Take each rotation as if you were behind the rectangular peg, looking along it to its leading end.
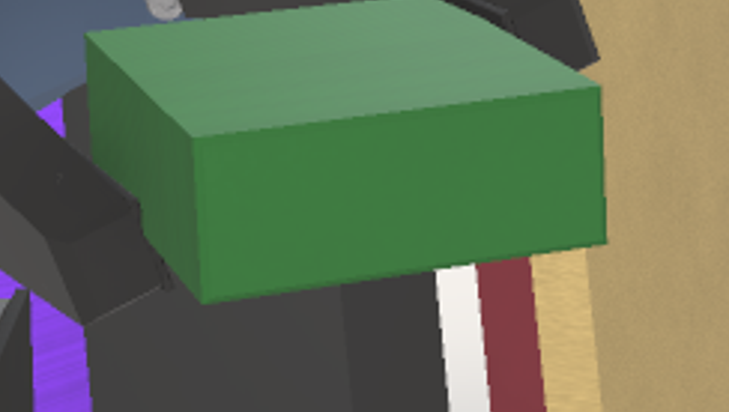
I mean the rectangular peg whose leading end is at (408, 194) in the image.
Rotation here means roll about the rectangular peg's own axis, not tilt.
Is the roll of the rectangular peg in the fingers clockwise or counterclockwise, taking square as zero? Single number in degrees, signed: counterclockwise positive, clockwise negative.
+19
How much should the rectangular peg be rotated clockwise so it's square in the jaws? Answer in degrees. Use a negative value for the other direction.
+19
